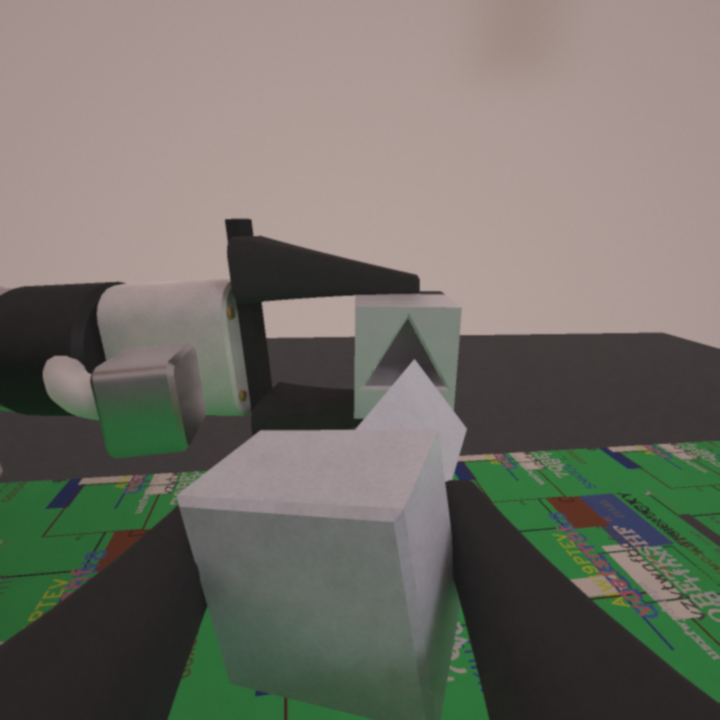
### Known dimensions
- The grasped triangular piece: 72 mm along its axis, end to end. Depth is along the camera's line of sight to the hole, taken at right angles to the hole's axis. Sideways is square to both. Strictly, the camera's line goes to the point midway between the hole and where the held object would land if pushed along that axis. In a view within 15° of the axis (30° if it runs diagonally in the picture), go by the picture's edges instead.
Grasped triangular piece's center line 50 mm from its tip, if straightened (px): (465, 524)
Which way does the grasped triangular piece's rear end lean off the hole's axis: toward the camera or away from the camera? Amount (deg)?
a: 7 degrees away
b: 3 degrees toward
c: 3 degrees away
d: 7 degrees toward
d
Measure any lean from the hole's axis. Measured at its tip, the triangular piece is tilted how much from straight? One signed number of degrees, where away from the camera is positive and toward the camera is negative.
+7°
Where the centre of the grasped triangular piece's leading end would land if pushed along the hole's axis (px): (407, 367)
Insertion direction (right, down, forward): [0.00, -0.29, 0.96]
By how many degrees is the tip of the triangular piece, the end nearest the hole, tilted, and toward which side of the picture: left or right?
19° to the right
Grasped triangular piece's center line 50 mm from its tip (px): (359, 512)
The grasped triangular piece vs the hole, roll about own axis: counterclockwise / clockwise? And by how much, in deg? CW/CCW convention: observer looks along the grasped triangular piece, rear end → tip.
Counterclockwise, 10 degrees
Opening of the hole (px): (406, 364)
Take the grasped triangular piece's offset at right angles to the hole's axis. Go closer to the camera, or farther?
Closer.
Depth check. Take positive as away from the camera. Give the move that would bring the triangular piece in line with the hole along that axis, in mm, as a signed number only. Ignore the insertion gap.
-1
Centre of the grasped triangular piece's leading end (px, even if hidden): (421, 405)
